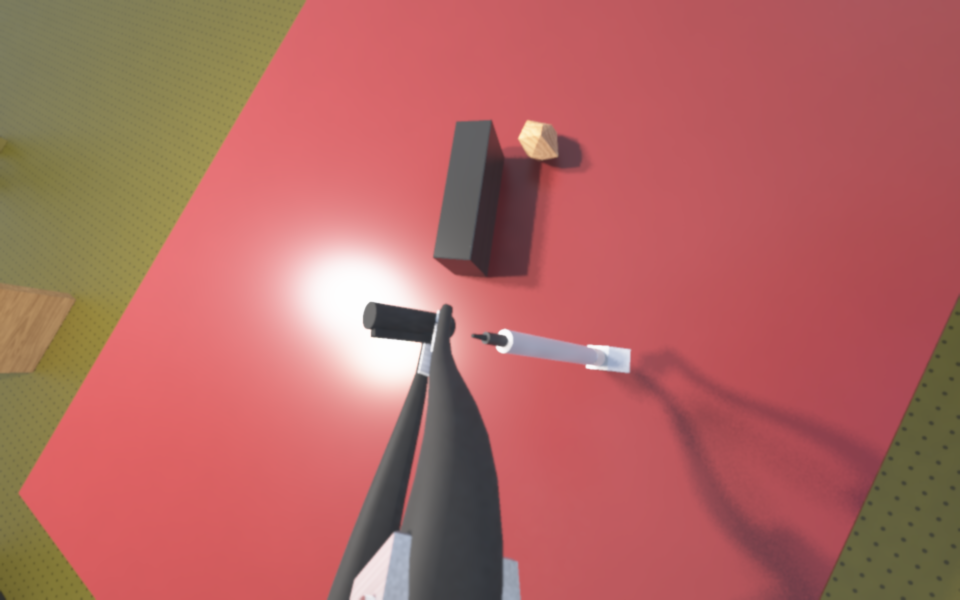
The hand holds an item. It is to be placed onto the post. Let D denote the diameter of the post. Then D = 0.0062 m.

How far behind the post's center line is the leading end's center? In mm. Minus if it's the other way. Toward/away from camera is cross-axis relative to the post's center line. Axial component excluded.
-10
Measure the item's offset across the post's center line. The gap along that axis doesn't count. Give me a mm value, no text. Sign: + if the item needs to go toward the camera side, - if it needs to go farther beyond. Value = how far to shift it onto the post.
-10
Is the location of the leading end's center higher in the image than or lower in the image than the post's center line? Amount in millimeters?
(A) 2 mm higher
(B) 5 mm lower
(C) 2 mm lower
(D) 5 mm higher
A
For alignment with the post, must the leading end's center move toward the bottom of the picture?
Yes
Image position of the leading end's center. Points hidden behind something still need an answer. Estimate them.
(448, 327)
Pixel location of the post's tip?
(472, 335)
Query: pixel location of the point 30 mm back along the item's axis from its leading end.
(374, 316)
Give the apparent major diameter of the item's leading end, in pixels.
25 px
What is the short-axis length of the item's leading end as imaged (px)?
15 px
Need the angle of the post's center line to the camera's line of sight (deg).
48°
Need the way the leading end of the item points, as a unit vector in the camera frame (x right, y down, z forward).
[0.72, 0.17, 0.67]
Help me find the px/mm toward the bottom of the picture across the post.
2.3
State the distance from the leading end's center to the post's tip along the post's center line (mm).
21 mm
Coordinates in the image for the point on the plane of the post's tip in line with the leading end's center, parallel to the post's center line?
(488, 334)
